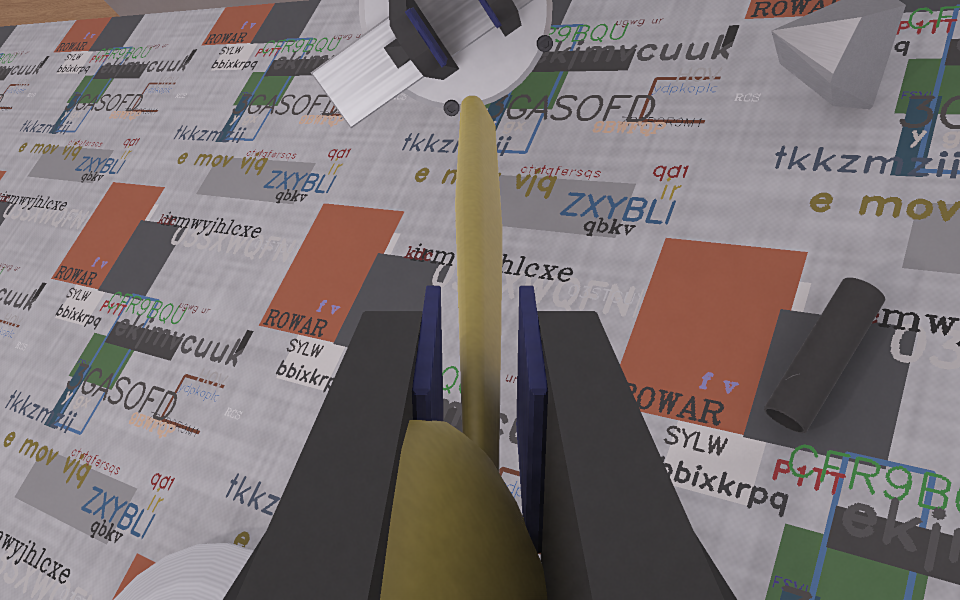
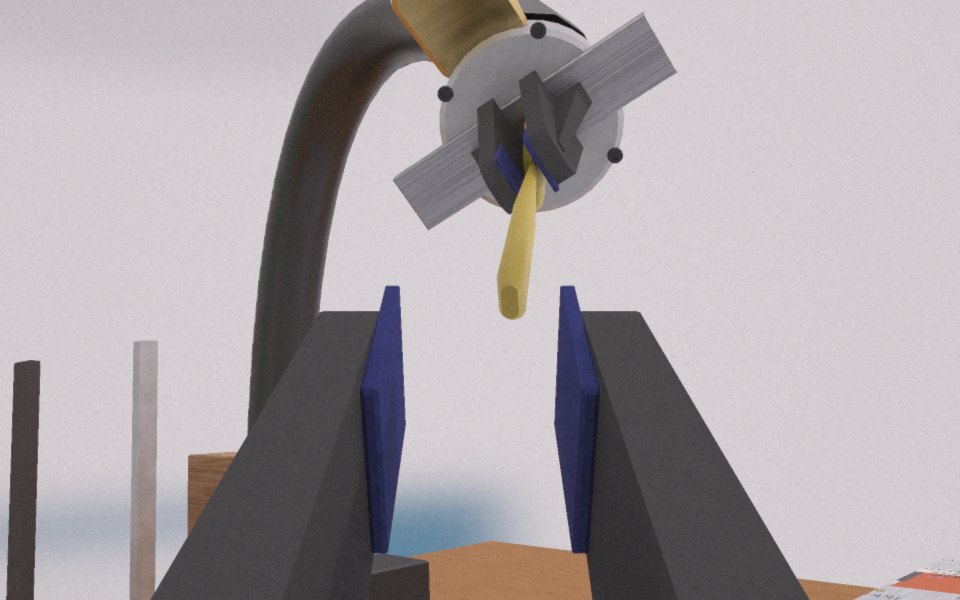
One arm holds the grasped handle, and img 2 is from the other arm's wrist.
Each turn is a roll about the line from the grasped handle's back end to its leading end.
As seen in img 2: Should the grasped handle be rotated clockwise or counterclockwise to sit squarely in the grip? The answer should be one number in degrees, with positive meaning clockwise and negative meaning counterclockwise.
-29
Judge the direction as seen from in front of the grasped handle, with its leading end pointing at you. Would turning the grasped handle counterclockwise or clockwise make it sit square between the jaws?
counterclockwise
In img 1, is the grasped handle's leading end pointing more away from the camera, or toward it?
away
